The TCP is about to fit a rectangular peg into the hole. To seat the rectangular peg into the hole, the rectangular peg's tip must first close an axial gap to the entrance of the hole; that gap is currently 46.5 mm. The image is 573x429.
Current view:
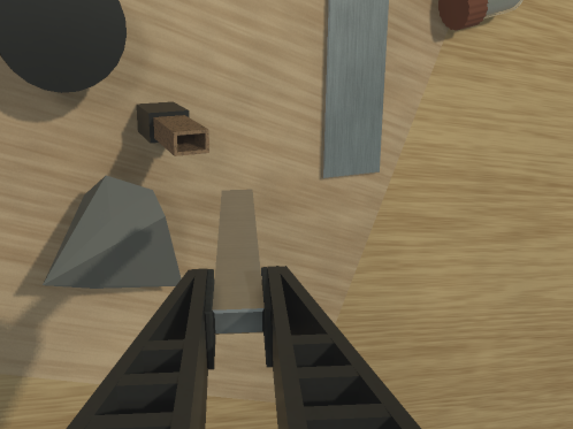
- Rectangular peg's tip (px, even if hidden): (237, 197)
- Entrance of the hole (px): (191, 142)
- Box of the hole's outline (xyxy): [177, 133, 205, 152]
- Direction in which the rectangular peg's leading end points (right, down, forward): [-0.03, -0.25, 0.97]
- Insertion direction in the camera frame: [-0.36, -0.23, 0.90]
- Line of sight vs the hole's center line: 20°
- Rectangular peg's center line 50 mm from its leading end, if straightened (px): (307, 254)
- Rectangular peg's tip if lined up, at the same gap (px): (231, 171)
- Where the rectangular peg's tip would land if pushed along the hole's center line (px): (197, 164)
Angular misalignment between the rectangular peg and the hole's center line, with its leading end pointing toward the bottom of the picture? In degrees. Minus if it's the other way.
0
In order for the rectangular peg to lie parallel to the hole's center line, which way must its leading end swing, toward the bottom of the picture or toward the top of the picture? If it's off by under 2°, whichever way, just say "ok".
ok
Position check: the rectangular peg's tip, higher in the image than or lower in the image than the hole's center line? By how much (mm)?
Lower, 8.8 mm
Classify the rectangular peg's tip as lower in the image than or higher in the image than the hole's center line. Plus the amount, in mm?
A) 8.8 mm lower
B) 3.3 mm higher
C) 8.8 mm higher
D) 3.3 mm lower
A
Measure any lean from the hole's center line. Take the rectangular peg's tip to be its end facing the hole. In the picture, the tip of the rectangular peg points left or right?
right
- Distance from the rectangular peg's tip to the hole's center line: 9.0 mm
